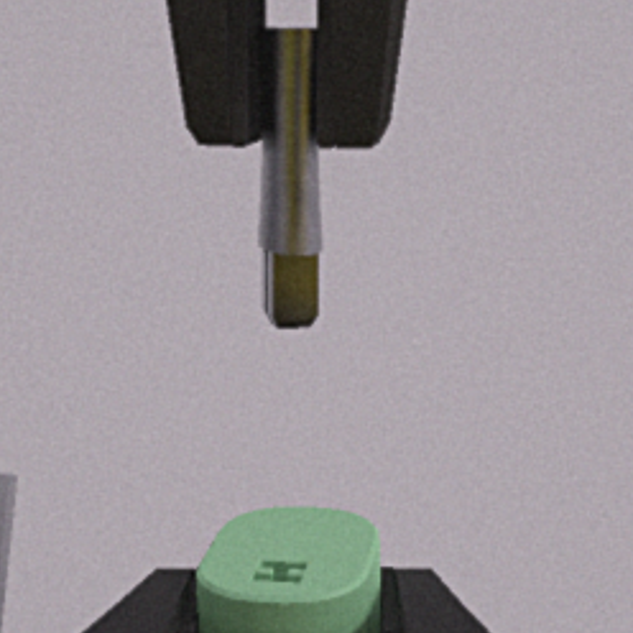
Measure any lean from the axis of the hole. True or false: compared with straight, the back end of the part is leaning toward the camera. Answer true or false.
false
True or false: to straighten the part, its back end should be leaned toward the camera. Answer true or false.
true
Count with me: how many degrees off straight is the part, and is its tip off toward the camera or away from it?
3 degrees, toward the camera.
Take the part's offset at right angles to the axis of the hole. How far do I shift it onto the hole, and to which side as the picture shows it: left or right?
2 mm to the left
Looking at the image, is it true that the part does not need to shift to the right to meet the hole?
Yes
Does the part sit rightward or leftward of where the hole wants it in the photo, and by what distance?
Rightward, 2 mm
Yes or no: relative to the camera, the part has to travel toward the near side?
Yes
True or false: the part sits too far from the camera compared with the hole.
True
